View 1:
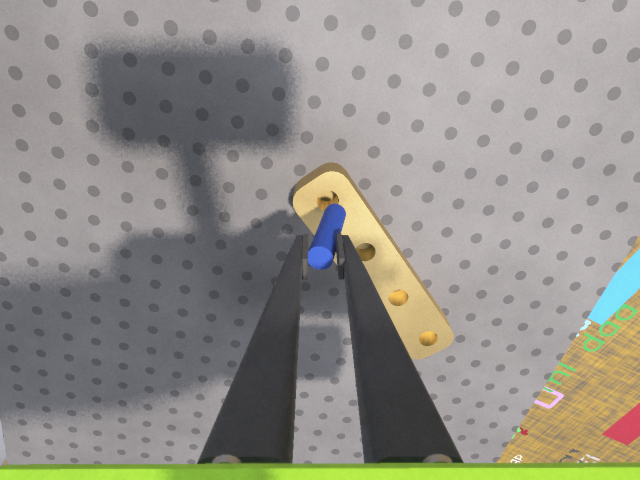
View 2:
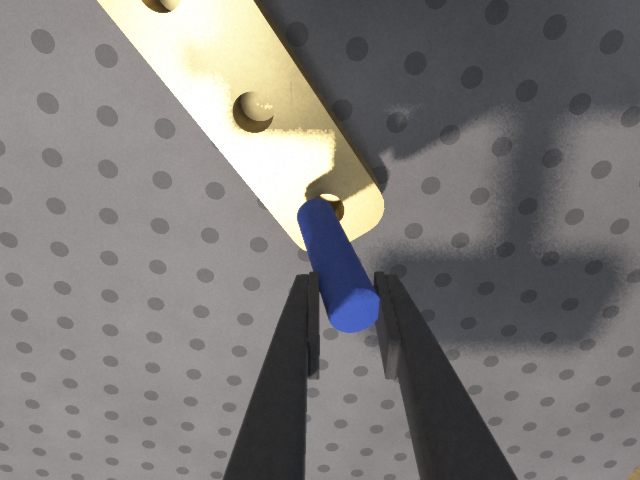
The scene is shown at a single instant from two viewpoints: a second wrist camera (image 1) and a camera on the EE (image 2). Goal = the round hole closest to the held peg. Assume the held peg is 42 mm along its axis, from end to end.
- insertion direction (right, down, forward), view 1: [0.00, -0.45, 0.89]
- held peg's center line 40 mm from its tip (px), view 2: [351, 303]
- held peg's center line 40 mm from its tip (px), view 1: [320, 255]

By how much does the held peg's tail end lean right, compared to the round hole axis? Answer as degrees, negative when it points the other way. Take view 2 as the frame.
10

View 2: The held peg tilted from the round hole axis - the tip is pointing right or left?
left
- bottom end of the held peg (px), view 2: [315, 215]
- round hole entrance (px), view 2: [326, 210]
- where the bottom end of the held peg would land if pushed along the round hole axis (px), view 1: [334, 206]
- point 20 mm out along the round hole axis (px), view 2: [327, 244]
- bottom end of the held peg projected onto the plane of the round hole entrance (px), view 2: [315, 202]
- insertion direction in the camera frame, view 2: [0.00, -0.48, 0.88]

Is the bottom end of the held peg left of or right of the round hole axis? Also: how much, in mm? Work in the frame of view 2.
left, 3.2 mm

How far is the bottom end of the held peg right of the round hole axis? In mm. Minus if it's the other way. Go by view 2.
-3.2
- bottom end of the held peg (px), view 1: [335, 213]

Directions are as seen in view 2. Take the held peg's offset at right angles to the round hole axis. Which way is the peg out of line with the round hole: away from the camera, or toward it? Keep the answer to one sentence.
It is out of line toward the camera.
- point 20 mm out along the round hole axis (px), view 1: [328, 217]
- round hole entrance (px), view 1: [327, 200]

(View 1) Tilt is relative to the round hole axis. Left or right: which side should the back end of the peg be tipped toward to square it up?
Right

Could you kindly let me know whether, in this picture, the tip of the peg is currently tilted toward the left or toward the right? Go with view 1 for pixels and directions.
The tip is tilted toward the right.
